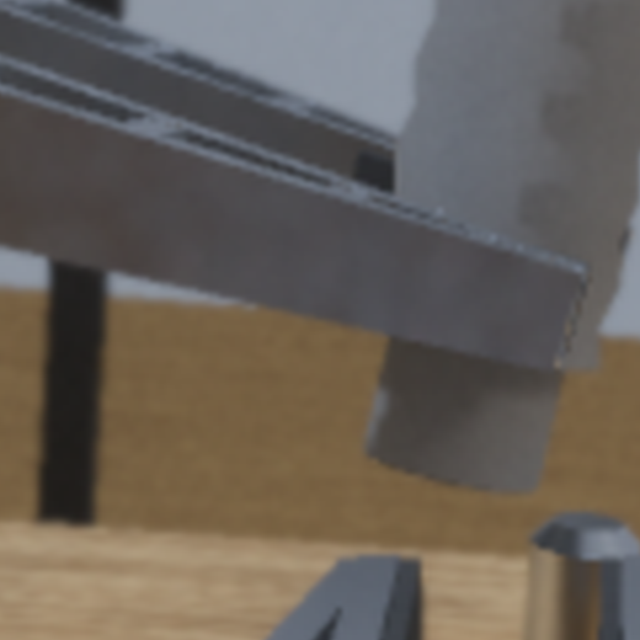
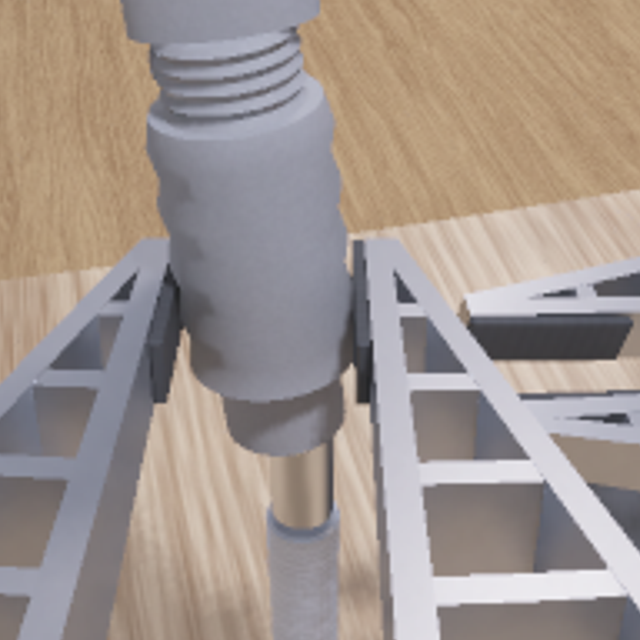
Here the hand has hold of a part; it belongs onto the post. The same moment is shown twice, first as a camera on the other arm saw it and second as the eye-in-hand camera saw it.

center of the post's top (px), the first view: [588, 521]
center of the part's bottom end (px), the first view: [450, 470]
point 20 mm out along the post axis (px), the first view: [611, 294]
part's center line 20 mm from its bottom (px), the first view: [501, 248]
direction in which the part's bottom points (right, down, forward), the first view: [-0.23, 0.97, 0.07]
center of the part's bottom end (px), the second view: [286, 418]
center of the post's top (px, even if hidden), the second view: [300, 366]
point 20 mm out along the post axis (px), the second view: [298, 255]
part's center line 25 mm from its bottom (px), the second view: [259, 257]
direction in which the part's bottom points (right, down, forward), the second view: [0.11, 0.91, 0.40]
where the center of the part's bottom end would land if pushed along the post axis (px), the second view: [286, 431]
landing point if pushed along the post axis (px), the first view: [448, 498]

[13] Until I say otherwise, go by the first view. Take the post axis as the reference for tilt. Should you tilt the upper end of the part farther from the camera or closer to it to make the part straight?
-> closer

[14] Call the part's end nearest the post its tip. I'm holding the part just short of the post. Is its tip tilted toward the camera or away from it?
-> Toward the camera.

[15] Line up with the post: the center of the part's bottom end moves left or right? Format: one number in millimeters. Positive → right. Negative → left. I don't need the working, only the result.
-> 12

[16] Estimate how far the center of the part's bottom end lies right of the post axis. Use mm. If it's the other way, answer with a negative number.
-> -12

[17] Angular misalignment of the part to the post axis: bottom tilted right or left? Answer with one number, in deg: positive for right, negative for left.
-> -8

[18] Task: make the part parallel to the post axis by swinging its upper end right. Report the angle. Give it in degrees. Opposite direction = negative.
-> -8

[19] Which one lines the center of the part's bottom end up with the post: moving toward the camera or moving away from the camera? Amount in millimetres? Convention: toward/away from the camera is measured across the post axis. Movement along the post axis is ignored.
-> 4 mm toward

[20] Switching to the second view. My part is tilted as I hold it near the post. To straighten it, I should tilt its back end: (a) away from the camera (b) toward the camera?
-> b
